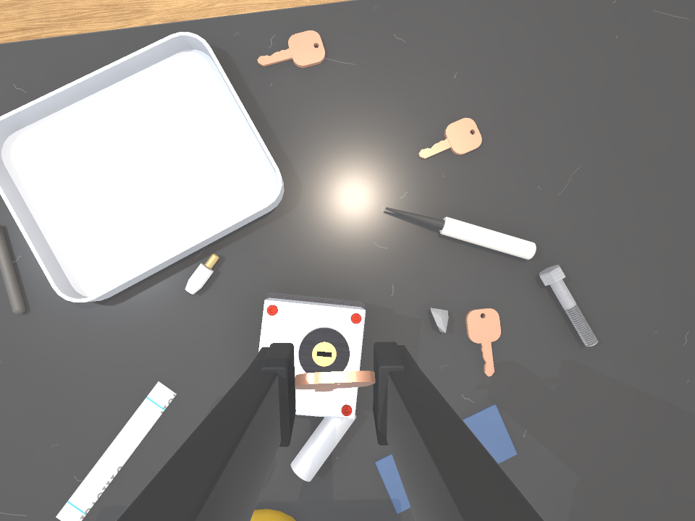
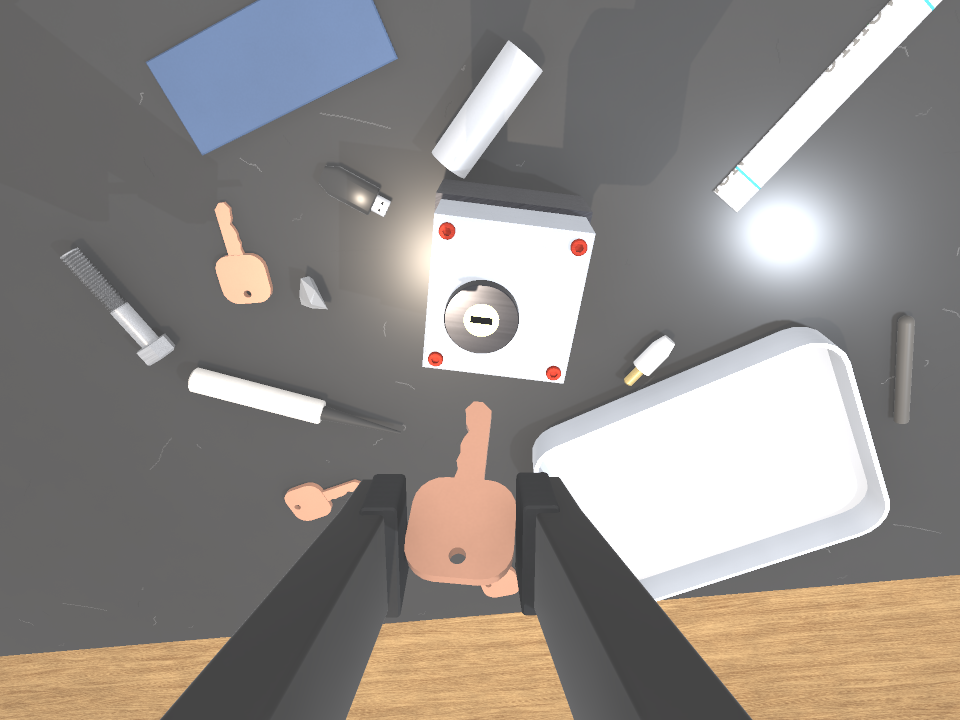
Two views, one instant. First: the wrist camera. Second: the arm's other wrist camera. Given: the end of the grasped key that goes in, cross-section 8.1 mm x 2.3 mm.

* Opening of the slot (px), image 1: [324, 354]
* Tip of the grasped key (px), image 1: [324, 388]
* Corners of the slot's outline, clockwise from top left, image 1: [317, 351], [331, 352], [331, 357], [316, 355]
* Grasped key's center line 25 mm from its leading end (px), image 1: [329, 384]
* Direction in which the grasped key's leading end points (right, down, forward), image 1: [-0.14, 0.36, 0.92]
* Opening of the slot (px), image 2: [481, 320]
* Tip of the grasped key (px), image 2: [478, 404]
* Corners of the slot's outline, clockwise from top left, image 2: [470, 315], [492, 318], [491, 325], [470, 322]
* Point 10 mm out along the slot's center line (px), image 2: [480, 330]
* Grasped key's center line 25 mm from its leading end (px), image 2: [468, 479]
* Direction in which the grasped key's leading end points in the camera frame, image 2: [0.10, -0.71, 0.69]
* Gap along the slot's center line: 66 mm
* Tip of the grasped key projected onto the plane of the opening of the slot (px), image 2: [484, 315]
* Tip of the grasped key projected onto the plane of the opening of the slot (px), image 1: [322, 358]
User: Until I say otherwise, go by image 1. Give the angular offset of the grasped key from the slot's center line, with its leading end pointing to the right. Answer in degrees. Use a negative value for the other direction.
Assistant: -4
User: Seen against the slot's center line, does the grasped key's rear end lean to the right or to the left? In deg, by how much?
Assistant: 4° right
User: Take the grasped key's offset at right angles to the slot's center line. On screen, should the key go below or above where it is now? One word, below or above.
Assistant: above
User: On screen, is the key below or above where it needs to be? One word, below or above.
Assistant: below
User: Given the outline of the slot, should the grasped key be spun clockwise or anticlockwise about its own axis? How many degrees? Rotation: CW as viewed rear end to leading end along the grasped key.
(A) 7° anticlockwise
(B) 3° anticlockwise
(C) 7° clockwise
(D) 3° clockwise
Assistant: C
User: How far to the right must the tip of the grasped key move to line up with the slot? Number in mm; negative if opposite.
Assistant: 1
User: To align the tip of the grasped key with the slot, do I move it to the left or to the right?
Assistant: Right
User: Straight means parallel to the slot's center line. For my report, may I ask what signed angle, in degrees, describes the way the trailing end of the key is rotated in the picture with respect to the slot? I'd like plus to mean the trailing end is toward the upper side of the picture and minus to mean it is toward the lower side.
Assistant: +19°
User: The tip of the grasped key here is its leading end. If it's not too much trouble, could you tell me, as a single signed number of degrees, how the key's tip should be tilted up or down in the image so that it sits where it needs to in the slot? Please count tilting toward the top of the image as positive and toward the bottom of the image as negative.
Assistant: +19°
